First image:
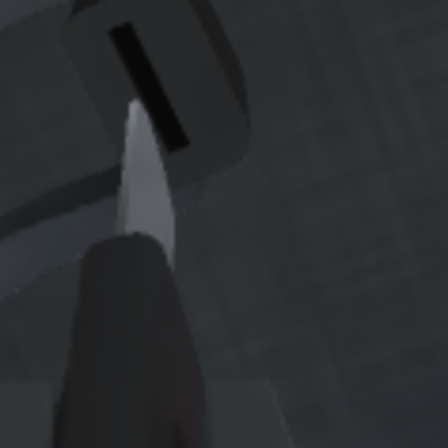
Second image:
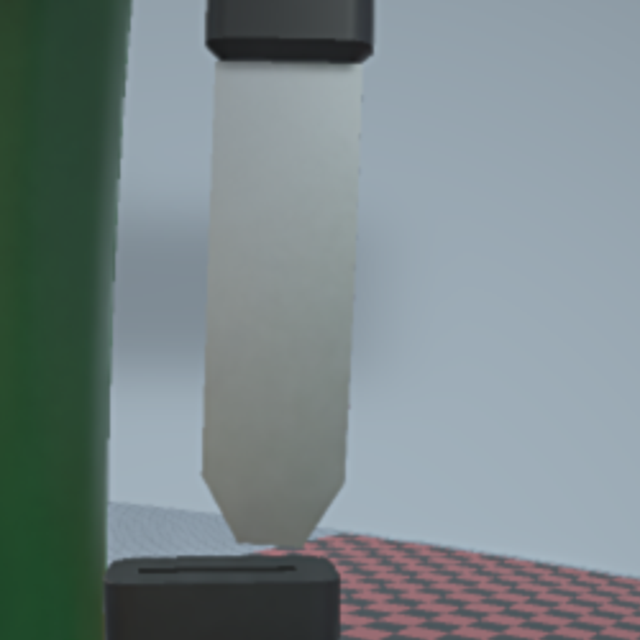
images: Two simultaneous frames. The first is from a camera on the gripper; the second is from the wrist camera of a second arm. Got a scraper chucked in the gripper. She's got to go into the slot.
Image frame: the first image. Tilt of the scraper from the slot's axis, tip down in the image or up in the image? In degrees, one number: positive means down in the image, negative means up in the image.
-2.3
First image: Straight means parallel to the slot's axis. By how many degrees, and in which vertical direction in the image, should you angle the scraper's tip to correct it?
2.3° down
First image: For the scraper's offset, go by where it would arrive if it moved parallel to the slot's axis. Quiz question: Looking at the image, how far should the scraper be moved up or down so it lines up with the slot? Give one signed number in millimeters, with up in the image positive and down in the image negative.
+6.7 mm
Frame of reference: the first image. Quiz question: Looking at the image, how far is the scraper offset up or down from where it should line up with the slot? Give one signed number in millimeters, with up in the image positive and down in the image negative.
-6.7 mm
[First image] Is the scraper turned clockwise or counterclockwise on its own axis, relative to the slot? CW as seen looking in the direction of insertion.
Clockwise
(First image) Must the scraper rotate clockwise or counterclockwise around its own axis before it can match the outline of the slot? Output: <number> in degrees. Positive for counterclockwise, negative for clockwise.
9.3
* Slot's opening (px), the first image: (149, 88)
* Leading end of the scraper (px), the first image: (153, 142)
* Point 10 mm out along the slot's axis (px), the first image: (147, 106)
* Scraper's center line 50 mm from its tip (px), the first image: (144, 285)
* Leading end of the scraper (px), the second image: (270, 545)
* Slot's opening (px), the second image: (217, 569)
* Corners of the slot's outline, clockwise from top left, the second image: (138, 568), (294, 566), (297, 571), (137, 573)
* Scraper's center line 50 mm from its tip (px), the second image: (286, 125)
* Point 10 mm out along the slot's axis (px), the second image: (216, 487)
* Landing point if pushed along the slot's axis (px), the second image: (270, 572)
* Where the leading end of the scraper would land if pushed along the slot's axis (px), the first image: (154, 135)
